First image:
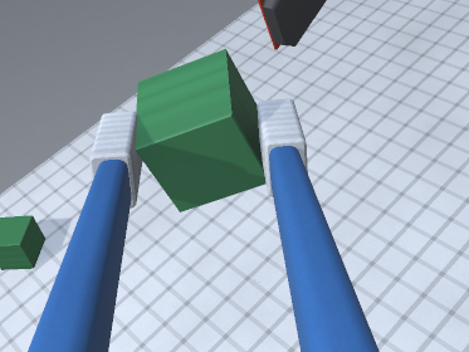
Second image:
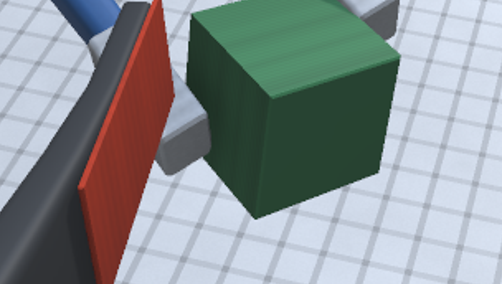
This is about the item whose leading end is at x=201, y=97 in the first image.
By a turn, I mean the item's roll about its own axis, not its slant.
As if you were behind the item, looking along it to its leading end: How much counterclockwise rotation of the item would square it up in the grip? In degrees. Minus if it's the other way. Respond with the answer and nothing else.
-20

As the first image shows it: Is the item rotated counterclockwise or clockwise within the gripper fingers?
Counterclockwise
